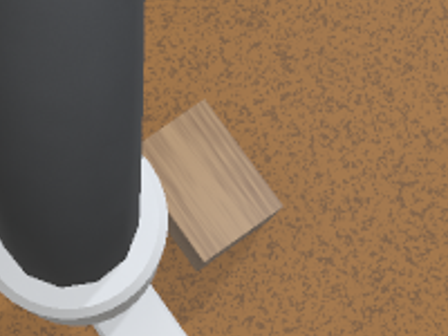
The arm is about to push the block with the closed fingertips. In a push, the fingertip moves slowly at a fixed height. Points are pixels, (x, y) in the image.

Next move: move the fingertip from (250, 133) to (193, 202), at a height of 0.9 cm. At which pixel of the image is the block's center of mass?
(200, 188)

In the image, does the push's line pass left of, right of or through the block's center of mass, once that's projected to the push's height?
Through it

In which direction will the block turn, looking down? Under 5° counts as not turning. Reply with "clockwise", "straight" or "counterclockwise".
straight
